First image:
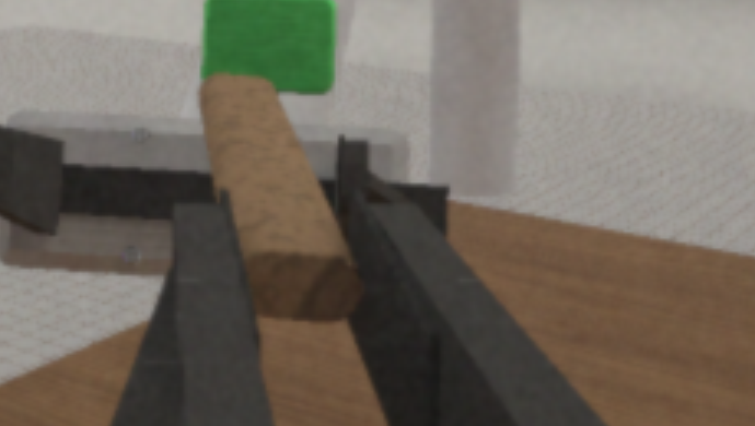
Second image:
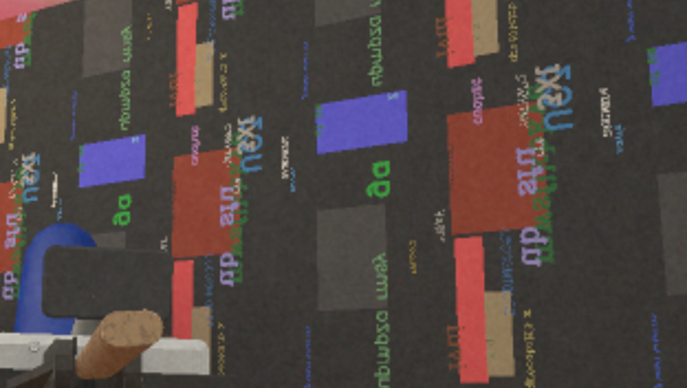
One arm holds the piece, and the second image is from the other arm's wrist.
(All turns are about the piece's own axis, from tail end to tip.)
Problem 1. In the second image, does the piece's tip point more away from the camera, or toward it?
toward

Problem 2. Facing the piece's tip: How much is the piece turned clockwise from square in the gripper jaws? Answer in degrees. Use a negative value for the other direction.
-6

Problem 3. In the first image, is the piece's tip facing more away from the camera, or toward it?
away

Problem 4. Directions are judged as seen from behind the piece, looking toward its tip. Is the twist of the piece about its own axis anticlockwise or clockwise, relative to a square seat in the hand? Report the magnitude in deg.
clockwise, 6°
